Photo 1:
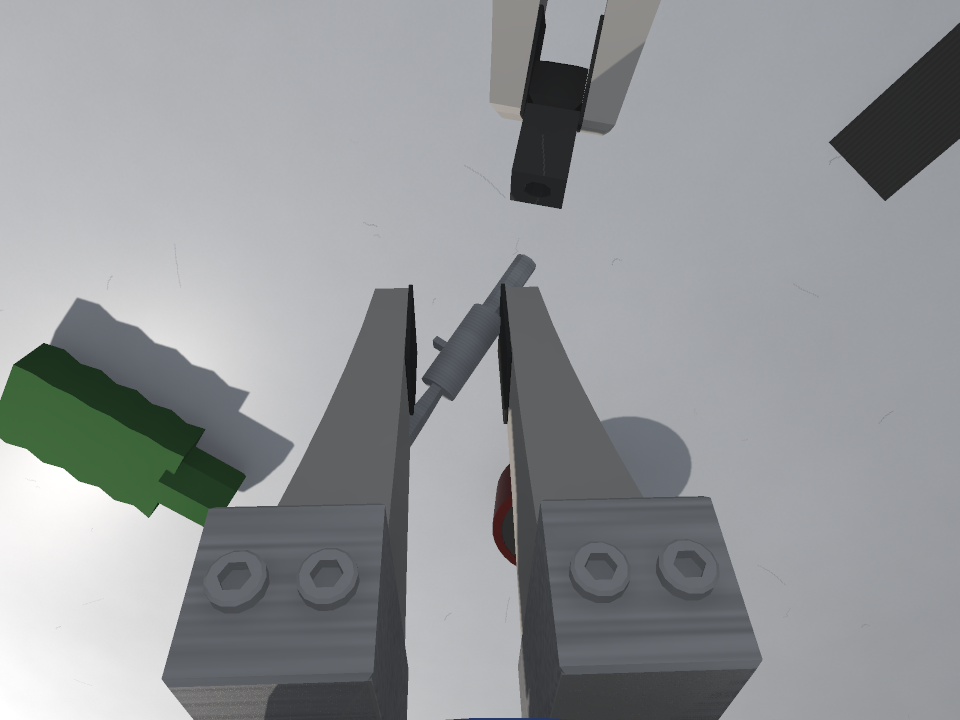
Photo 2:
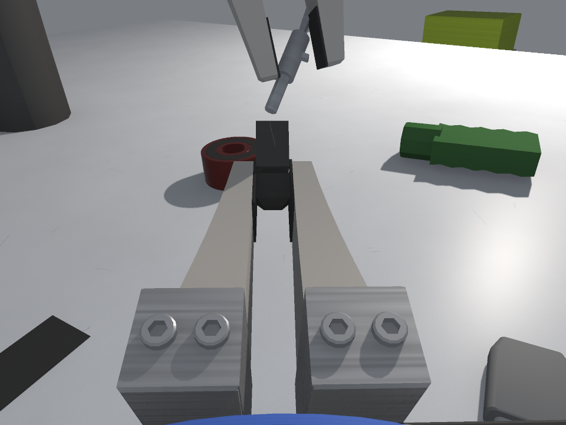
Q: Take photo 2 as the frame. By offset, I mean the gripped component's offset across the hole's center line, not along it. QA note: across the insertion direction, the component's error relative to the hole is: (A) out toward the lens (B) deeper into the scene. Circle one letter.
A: B
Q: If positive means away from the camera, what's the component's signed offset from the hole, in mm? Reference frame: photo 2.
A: +8.3 mm
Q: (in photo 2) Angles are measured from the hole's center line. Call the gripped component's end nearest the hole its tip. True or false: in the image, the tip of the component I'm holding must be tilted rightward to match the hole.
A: True
